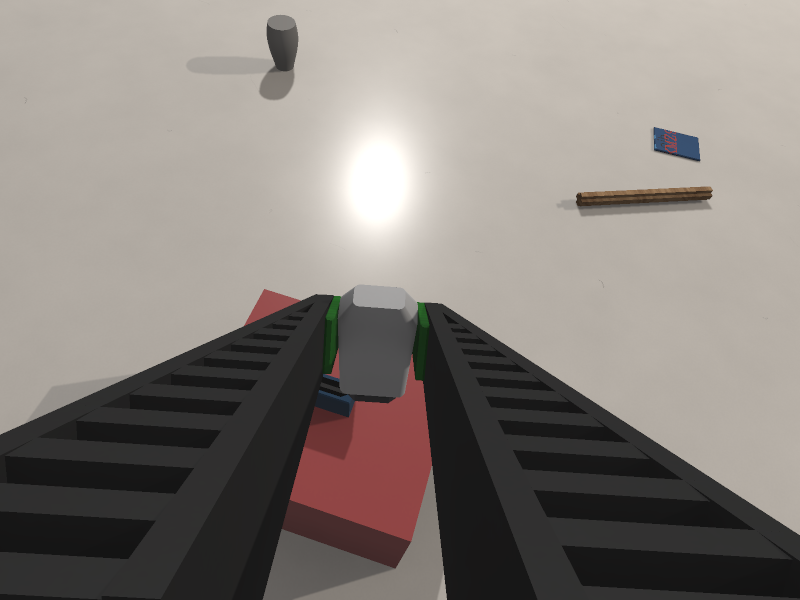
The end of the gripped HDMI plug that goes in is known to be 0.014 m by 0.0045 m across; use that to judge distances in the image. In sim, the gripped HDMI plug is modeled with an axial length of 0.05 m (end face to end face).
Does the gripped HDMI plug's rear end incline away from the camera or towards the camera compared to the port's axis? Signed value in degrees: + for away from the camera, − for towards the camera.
1
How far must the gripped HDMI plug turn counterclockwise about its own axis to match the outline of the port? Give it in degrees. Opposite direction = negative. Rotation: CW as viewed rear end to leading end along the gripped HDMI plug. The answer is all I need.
-14
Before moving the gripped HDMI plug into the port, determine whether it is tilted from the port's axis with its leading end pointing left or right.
Right
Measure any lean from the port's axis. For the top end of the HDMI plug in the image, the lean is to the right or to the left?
left
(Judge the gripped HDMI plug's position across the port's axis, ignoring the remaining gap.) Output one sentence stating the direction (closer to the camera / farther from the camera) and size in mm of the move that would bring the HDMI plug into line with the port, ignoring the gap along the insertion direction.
Move it 10.0 mm farther from the camera.
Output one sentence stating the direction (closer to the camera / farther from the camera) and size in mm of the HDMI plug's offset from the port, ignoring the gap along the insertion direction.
The HDMI plug is 10.0 mm closer to the camera.
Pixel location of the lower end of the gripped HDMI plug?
x=371, y=395
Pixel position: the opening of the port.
x=328, y=385
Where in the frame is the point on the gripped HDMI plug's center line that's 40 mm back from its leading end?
x=377, y=320
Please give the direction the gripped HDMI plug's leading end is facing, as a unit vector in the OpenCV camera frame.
[-0.07, 0.58, 0.81]
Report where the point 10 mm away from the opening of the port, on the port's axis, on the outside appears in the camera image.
x=328, y=371
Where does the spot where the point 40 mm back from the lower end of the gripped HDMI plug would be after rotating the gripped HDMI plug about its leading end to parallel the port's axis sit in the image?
x=382, y=324
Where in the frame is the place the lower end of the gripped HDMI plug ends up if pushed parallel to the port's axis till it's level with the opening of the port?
x=368, y=416
